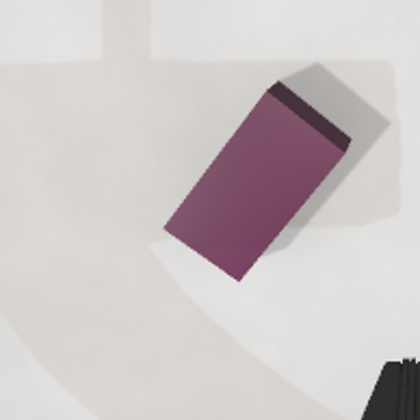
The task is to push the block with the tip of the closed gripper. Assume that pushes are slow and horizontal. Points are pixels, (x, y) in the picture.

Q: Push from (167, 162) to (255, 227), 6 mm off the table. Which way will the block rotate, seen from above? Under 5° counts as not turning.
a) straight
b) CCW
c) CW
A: b
